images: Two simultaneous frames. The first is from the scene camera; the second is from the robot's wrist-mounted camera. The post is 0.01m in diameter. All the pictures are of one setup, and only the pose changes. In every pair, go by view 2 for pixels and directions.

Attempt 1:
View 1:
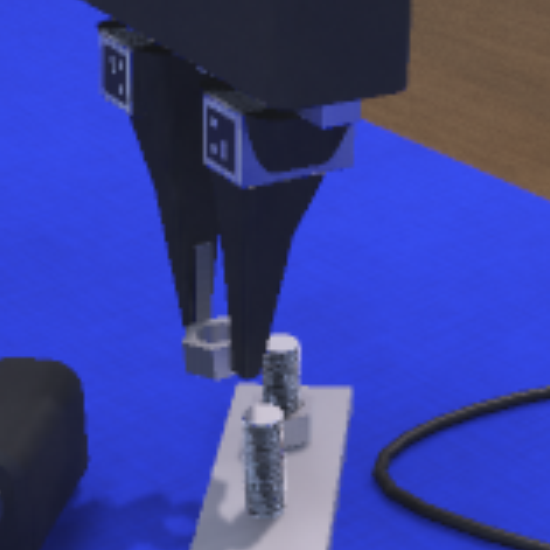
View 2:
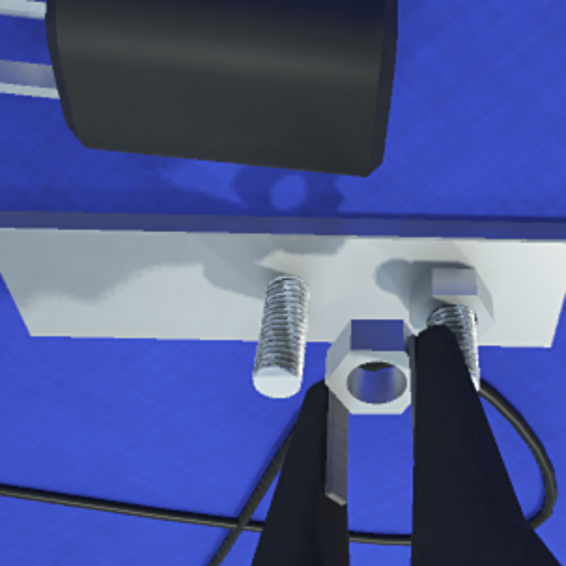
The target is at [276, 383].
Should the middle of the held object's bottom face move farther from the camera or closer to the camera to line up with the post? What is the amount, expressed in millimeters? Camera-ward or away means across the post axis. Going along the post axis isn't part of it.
14.5 mm farther

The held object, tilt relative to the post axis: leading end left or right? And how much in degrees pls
1 degree left

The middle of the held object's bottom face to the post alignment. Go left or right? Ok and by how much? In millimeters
18.7 mm left
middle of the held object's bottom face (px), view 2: [376, 350]
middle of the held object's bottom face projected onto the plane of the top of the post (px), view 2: [376, 342]
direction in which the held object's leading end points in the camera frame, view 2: [-0.01, -0.74, 0.68]
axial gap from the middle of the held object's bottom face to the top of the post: 2.1 mm

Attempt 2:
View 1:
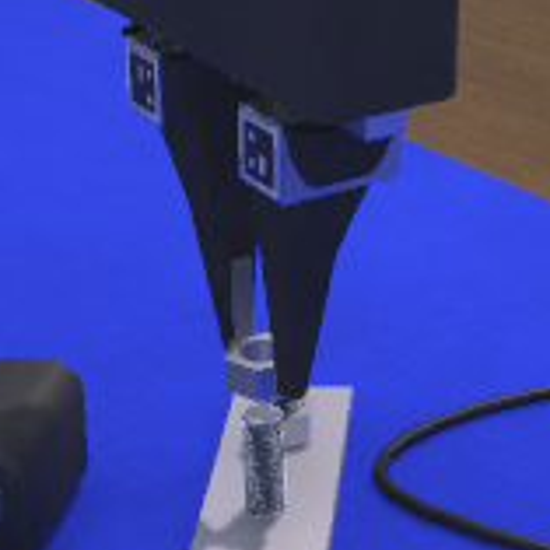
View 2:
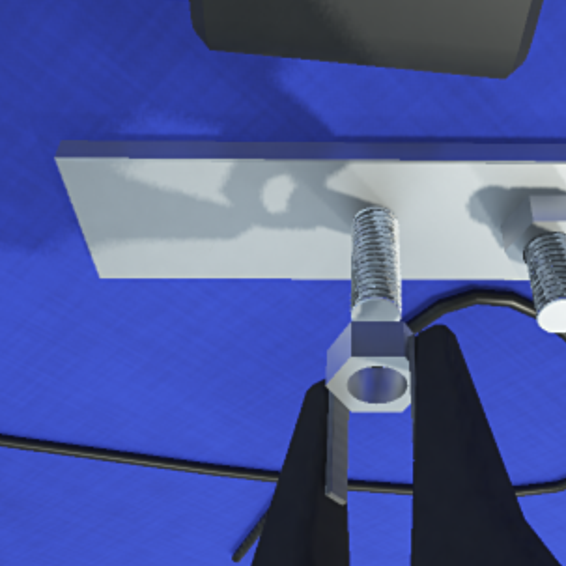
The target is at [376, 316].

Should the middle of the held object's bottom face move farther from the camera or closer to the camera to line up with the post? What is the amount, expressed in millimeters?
0.2 mm closer

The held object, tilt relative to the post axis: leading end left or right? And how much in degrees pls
0 degrees

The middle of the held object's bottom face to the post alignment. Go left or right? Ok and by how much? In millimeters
0.1 mm left
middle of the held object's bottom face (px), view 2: [377, 349]
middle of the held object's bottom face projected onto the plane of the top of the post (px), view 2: [376, 317]
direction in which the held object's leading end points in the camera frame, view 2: [-0.01, -0.80, 0.60]
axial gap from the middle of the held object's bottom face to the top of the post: 8.2 mm

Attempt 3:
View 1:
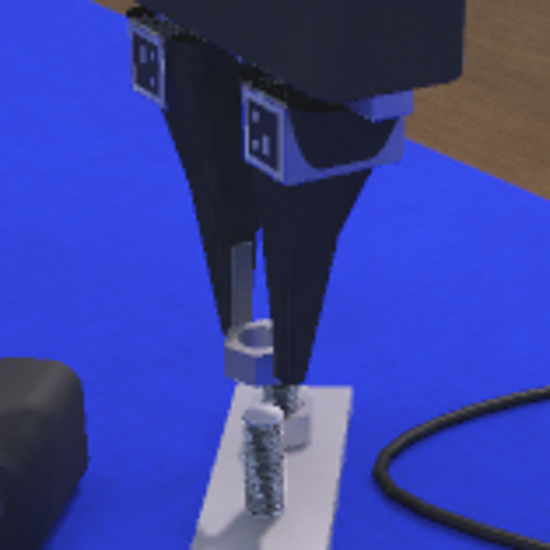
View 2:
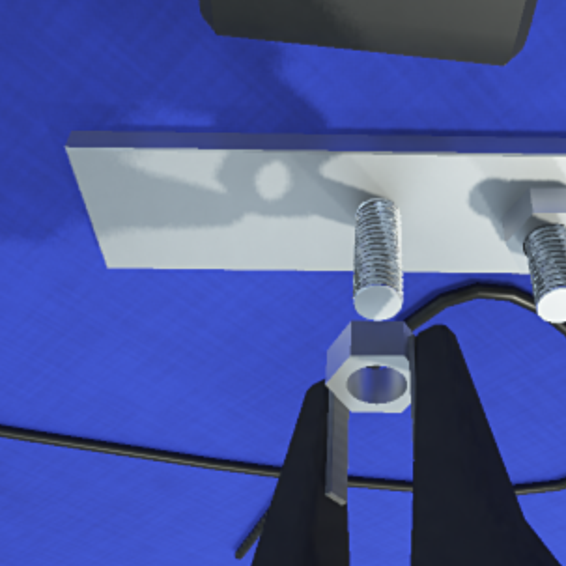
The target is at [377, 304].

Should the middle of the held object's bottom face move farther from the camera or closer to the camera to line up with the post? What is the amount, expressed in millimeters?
0.0 mm

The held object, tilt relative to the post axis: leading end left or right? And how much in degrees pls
0 degrees

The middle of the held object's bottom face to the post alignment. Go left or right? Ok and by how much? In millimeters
0.0 mm
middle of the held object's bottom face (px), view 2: [377, 349]
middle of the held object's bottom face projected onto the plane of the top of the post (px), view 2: [377, 304]
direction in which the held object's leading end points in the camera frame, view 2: [0.00, -0.79, 0.61]
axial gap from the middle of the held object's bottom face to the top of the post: 11.9 mm

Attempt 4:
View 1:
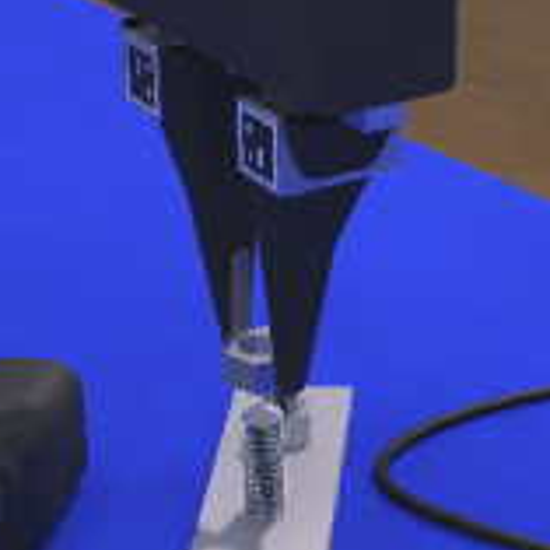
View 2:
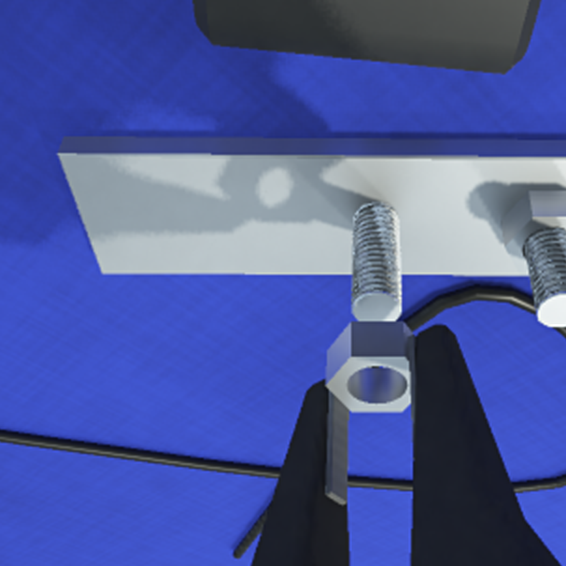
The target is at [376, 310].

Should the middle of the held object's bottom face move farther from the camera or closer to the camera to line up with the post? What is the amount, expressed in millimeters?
0.0 mm

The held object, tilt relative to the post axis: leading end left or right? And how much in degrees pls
0 degrees

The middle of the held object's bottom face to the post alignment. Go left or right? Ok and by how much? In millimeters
0.0 mm
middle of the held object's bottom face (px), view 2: [376, 349]
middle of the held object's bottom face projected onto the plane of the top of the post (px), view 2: [376, 310]
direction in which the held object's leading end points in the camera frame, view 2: [-0.01, -0.80, 0.60]
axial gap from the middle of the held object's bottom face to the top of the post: 9.9 mm

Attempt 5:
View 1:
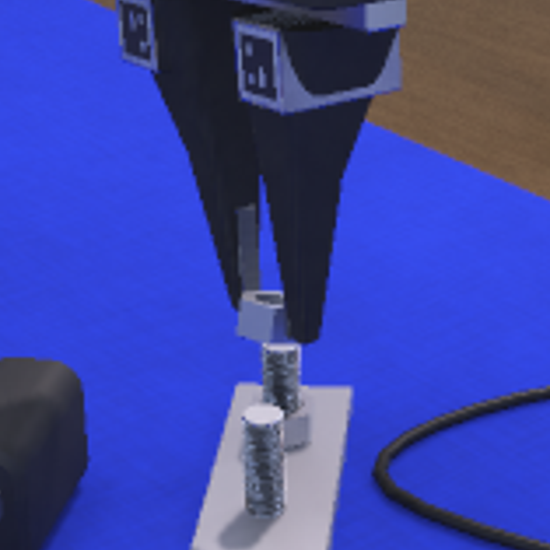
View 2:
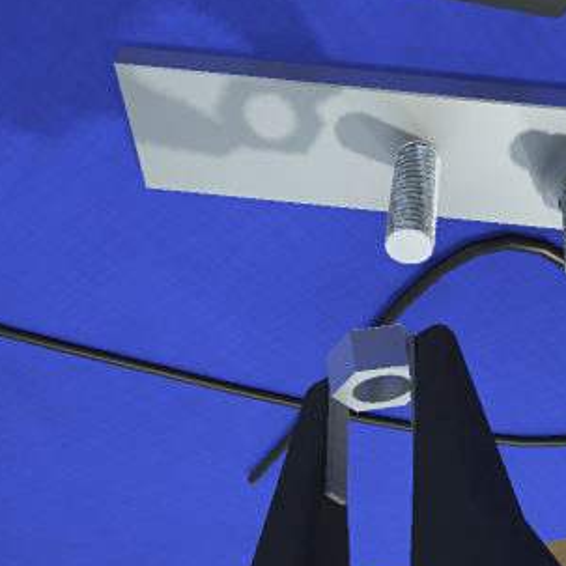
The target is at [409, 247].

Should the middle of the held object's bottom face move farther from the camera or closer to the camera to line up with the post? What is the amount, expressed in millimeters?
3.4 mm closer

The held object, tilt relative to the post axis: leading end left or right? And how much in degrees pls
15 degrees left

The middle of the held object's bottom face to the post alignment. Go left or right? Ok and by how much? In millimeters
4.4 mm right
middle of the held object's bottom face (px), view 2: [374, 348]
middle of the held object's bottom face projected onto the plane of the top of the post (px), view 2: [385, 257]
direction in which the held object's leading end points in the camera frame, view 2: [-0.16, -0.89, 0.42]
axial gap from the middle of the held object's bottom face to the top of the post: 23.2 mm

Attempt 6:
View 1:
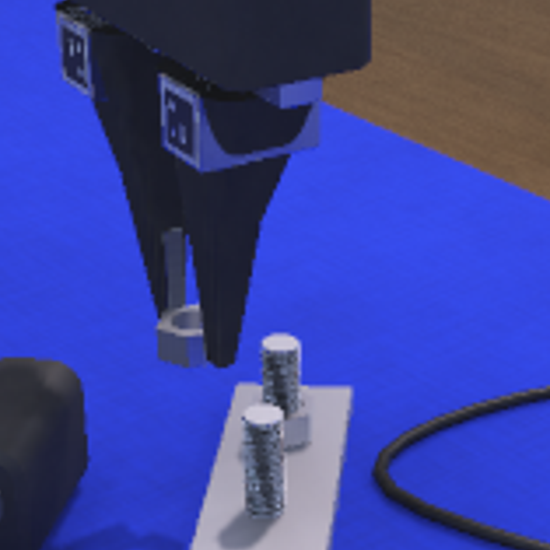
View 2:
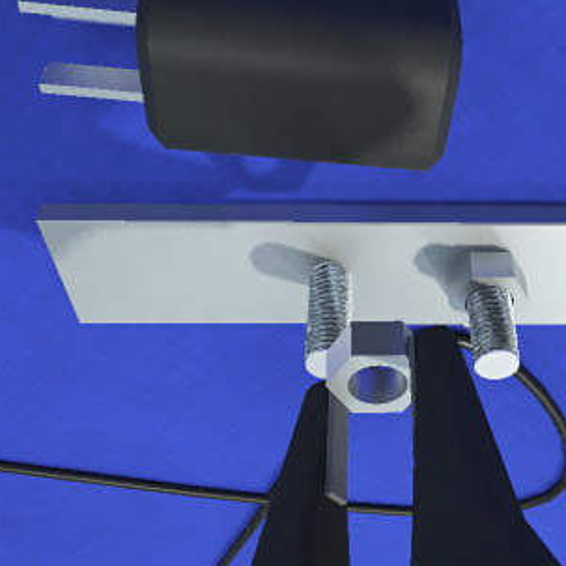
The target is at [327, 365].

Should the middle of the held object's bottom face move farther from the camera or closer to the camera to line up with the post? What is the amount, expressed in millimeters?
17.5 mm farther

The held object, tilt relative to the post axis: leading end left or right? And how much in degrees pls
2 degrees left

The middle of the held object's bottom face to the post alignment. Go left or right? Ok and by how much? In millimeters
9.5 mm left
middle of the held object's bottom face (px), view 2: [376, 350]
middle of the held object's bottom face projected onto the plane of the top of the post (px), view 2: [375, 309]
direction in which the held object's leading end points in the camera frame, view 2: [-0.04, -0.79, 0.61]
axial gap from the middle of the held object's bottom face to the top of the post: 10.5 mm
